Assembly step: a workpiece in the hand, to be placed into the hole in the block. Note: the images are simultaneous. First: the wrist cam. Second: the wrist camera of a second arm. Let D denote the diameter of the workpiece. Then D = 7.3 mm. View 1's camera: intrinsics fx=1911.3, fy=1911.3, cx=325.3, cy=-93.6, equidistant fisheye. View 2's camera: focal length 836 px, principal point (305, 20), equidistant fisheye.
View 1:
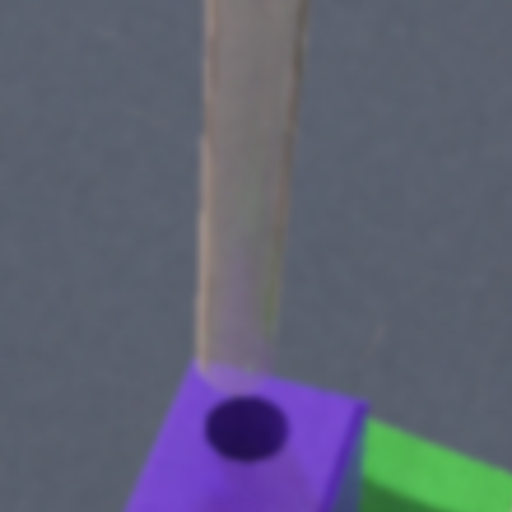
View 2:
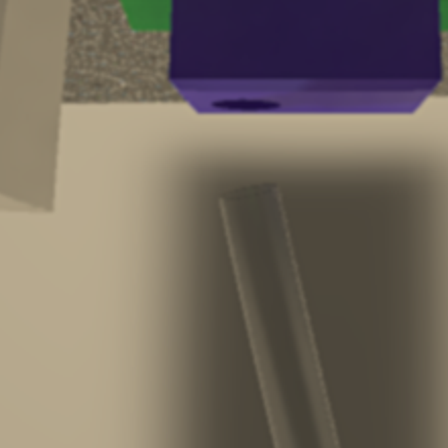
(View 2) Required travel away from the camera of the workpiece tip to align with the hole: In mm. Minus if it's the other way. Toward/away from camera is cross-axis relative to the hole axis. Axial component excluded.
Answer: -1.3
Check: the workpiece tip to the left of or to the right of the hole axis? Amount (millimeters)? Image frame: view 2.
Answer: 0.4 mm right
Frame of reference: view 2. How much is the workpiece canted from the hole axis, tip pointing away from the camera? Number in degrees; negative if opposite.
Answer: 6
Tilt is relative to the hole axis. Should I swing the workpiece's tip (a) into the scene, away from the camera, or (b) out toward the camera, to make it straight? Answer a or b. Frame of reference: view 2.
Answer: b
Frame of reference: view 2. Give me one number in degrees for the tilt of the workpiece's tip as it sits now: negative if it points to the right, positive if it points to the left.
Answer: +13°
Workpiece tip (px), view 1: (235, 360)
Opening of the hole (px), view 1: (246, 428)
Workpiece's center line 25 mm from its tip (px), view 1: (243, 233)
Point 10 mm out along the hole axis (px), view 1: (248, 365)
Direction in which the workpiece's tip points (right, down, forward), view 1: [-0.07, 0.64, 0.77]
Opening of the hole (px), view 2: (246, 105)
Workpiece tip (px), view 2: (248, 192)
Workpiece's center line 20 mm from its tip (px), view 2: (284, 351)
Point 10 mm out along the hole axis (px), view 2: (245, 186)
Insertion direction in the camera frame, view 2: [0.00, -0.97, 0.26]
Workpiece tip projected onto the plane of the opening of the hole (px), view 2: (249, 106)
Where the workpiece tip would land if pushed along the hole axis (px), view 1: (233, 427)
